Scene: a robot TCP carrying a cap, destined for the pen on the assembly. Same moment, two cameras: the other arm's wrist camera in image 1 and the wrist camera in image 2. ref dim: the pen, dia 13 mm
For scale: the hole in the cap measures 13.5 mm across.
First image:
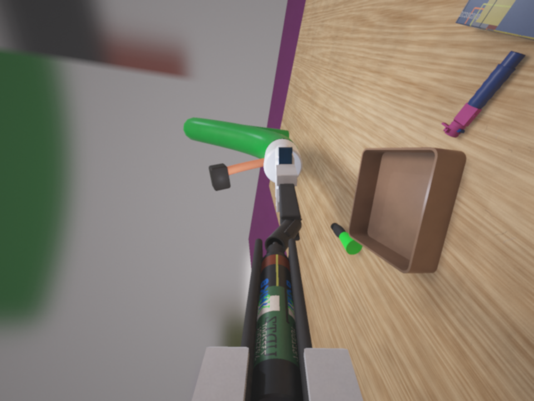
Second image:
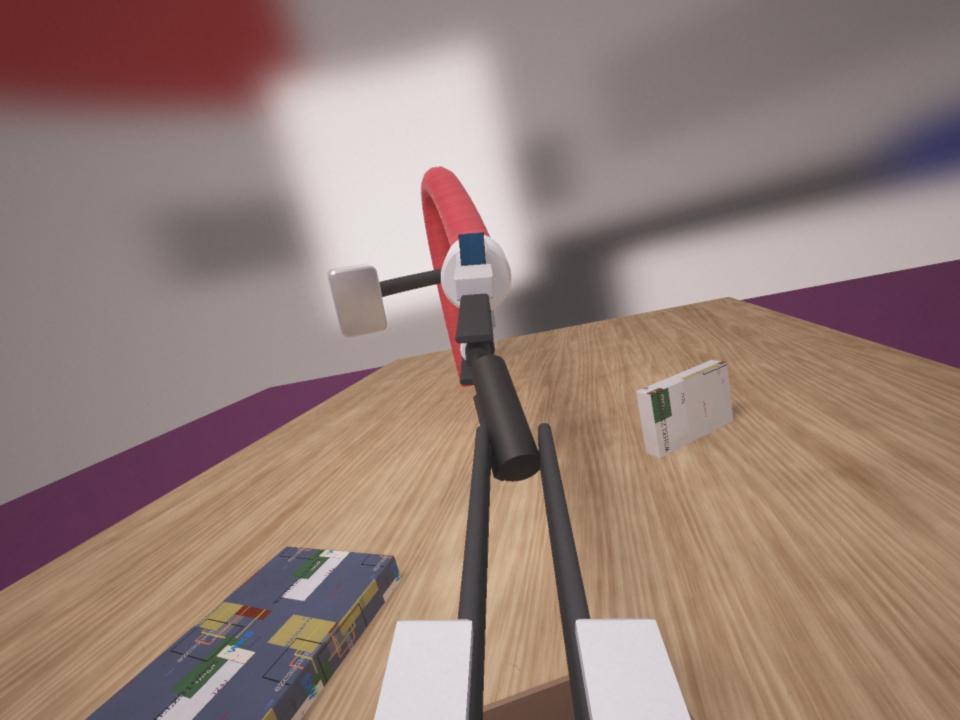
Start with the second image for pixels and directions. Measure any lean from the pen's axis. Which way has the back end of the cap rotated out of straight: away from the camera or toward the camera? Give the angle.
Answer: Away from the camera, 19°

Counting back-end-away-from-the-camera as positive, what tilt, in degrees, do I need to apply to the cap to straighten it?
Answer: -19 degrees

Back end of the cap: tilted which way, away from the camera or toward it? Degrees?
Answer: Away from the camera, 19°

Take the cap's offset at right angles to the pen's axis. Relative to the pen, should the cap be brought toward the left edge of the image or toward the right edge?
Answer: It should be brought toward the left edge.

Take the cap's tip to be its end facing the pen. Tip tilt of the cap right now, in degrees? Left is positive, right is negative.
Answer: +10°
